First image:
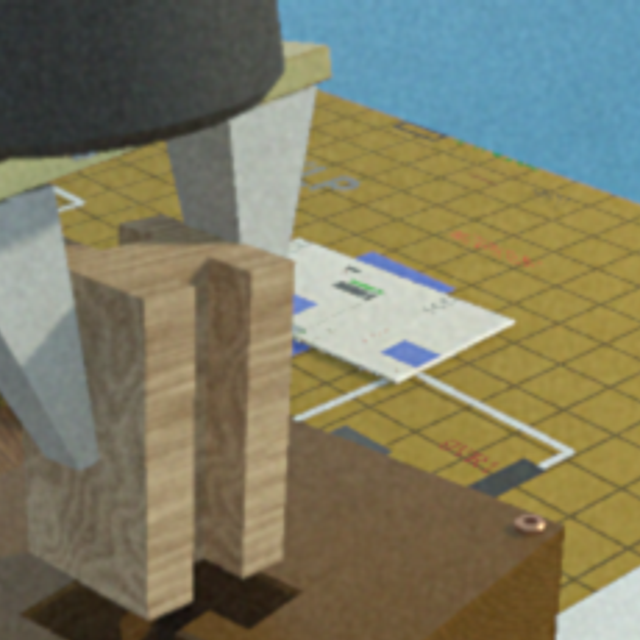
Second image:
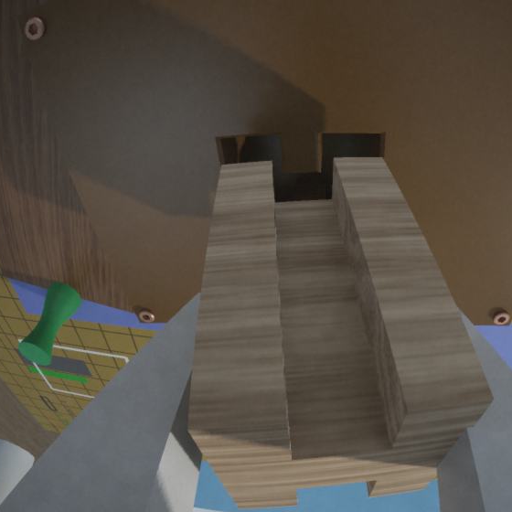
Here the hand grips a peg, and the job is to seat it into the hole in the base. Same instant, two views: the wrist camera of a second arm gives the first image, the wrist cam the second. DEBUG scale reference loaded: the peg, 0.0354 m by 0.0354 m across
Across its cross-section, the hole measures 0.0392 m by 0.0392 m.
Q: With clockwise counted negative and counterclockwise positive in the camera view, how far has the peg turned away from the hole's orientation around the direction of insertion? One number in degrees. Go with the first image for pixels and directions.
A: -2.6°

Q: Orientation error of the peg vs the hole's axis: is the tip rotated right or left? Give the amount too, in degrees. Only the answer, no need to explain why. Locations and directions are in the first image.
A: Left, 6.6 deg

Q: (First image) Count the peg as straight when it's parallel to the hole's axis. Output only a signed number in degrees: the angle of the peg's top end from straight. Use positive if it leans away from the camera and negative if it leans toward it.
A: 5.2

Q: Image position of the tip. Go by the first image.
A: (156, 555)

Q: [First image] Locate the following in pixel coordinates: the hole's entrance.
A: (161, 603)

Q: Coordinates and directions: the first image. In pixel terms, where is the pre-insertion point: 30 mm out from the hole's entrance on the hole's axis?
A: (144, 476)

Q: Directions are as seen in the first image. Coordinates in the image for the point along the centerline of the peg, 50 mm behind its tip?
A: (155, 313)

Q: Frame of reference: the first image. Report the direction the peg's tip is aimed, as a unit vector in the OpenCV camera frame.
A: [-0.07, 0.84, 0.54]

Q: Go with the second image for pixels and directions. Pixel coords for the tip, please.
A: (303, 223)

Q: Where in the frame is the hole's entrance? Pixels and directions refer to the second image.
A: (303, 202)

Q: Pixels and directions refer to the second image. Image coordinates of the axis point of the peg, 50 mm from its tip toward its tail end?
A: (330, 408)

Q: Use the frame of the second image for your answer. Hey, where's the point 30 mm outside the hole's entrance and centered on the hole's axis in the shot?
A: (294, 278)

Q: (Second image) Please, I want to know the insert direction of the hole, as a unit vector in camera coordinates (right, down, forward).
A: [0.04, -0.77, 0.63]

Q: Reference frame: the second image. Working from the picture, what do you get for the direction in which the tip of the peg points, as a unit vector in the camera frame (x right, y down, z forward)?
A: [-0.10, -0.77, 0.63]

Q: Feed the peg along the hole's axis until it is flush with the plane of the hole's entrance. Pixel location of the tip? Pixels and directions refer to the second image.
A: (306, 200)

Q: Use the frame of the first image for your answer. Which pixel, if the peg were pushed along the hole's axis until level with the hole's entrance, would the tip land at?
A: (162, 600)

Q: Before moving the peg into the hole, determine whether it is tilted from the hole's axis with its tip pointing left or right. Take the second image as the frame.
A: Left

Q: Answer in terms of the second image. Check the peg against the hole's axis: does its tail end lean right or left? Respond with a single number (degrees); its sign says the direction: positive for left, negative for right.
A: -8.3

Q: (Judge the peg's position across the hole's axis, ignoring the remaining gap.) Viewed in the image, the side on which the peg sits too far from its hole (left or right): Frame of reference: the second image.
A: Right

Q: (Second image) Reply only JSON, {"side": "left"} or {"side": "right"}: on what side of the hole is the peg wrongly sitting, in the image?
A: {"side": "right"}
